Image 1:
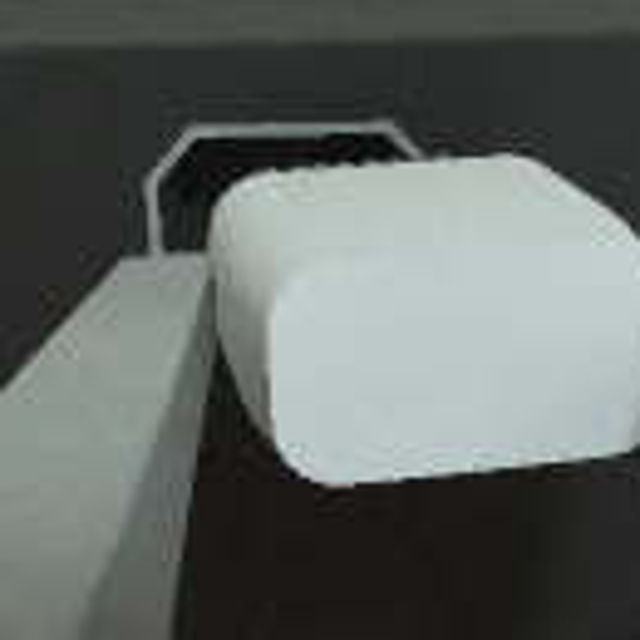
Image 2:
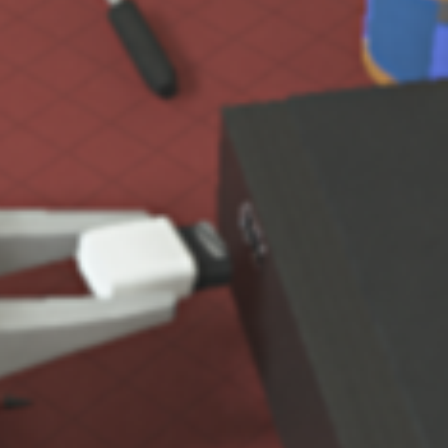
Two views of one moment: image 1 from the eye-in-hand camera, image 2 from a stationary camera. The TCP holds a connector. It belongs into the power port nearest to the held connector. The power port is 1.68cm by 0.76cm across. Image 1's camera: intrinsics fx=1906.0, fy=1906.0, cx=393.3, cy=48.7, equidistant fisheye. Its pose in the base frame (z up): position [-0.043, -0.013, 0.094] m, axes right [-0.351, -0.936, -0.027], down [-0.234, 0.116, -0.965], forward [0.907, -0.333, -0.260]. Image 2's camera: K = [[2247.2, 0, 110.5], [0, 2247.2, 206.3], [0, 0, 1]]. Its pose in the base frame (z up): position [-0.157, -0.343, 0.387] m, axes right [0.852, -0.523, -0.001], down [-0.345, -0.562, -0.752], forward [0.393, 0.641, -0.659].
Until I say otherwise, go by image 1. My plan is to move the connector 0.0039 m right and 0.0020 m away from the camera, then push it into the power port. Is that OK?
No. That move goes the wrong way. Swing the connector's rear end 10 degrees left and 10 degrees away from the camera, pivoting on its tip. Shift the connector 0.0039 m left and 0.0020 m away from the camera. Then slide it straight in.
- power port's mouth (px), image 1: (293, 194)
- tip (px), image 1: (357, 222)
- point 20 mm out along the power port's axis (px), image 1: (271, 323)
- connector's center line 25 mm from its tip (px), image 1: (454, 337)
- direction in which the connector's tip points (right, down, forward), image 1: [-0.19, -0.11, 0.98]
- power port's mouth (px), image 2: (253, 237)
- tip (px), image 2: (217, 250)
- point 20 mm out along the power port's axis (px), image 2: (164, 248)
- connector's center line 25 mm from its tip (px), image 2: (112, 267)
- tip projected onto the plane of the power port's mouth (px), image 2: (258, 245)
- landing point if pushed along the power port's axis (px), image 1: (361, 170)
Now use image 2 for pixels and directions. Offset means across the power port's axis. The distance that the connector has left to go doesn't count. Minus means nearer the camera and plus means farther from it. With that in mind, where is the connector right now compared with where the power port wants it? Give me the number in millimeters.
-4.0 mm
